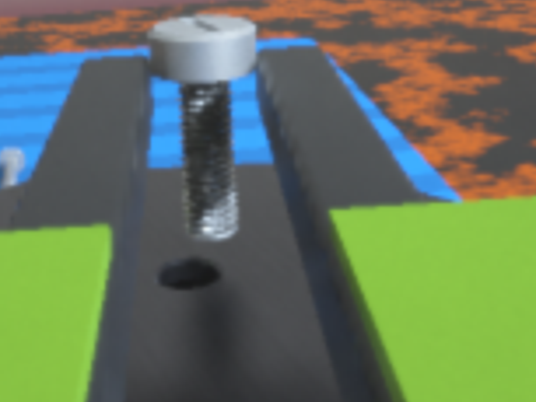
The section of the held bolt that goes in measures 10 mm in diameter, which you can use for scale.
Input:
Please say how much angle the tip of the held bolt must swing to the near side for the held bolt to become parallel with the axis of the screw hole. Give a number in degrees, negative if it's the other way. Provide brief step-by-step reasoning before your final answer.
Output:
If it were straight, the held bolt would be seen about 67° from end-on
It's seen about 67° from end-on
Its top leans 67 - 67 = 0°
Final answer: 0
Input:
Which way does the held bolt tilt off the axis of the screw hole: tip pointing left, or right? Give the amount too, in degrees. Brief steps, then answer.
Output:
Tip at (211,230)
30 mm back along its center line: (203,71)
If it were straight, that would be at (203,71)
The difference has a component of 0.8 px right
At about 5.64 px/mm, that's 0.8 / 5.64 = 0.1 mm
Its top leans asin(0.1 / 30) = 0° that way
Final answer: 0 degrees
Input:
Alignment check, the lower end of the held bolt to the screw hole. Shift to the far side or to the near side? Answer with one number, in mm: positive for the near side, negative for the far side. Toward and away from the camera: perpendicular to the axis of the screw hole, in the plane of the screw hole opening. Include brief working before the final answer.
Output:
Tip at (211,230), screw hole at (188,273)
Gap along the axis ≈ 6.5 mm
Pushed straight in, it lands at (212,262)
Its miss has a component of 8.4 px to the far side
Scale that way ≈ 2.44 px/mm
Offset = 8.4 / 2.44 = 3.4 mm
Final answer: 3.4
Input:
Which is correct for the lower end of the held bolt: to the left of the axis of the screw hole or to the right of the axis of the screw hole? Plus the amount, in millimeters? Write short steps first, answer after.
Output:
Tip at (211,230), screw hole at (188,273)
Gap along the axis ≈ 6.5 mm
Pushed straight in, it lands at (212,262)
Its miss has a component of 24.7 px right
Scale that way ≈ 5.48 px/mm
Offset = 24.7 / 5.48 = 4.5 mm
Final answer: 4.5 mm right
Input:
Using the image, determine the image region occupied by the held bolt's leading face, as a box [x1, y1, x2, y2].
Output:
[185, 219, 237, 240]
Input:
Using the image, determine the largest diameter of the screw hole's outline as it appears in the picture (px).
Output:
63
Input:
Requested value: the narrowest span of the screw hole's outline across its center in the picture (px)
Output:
28
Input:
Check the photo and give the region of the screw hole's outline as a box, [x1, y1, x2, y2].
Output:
[157, 259, 220, 287]
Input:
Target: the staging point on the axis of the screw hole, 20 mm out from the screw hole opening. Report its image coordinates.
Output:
(182,168)
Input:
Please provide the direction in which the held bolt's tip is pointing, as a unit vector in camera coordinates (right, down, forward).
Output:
[0.04, 0.98, 0.18]
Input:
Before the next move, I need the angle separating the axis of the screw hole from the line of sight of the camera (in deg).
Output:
64
